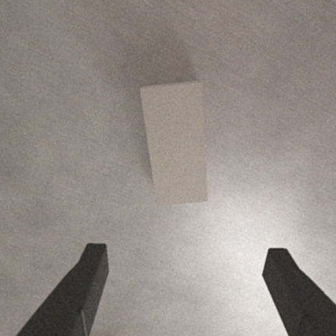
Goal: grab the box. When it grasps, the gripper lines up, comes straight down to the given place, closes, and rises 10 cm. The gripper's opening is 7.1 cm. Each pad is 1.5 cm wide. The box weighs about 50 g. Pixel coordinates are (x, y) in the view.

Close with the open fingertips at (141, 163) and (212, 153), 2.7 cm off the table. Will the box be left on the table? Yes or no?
No
